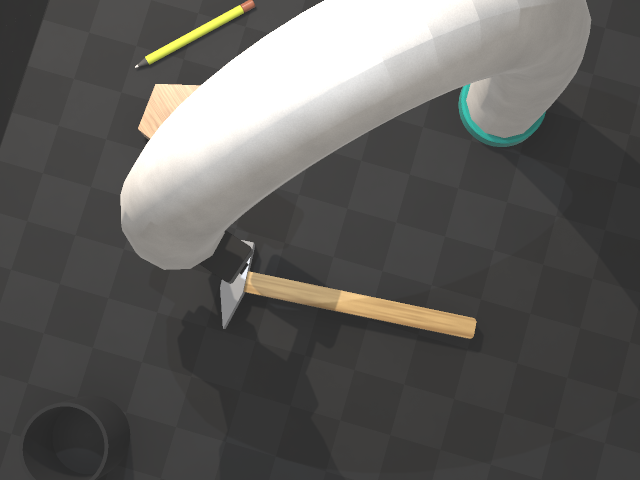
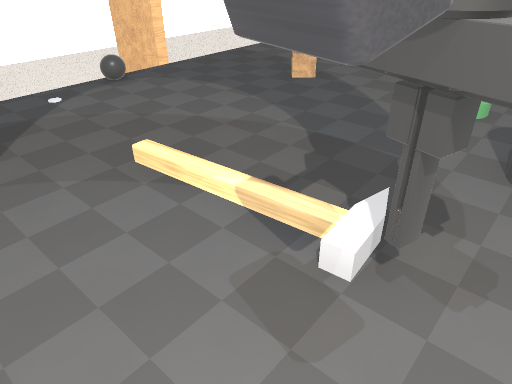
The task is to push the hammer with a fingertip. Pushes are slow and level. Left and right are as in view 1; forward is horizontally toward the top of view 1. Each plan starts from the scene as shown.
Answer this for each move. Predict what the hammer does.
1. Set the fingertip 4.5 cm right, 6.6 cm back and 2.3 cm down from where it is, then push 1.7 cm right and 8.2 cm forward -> It slides, and turns counterclockwise by about 40° (seen from above).
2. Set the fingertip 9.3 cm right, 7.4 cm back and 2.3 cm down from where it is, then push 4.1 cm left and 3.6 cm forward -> It slides, and turns counterclockwise by about 20° (seen from above).
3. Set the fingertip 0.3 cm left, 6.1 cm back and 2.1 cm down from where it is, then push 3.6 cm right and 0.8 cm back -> It slides, and turns counterclockwise by about 25° (seen from above).
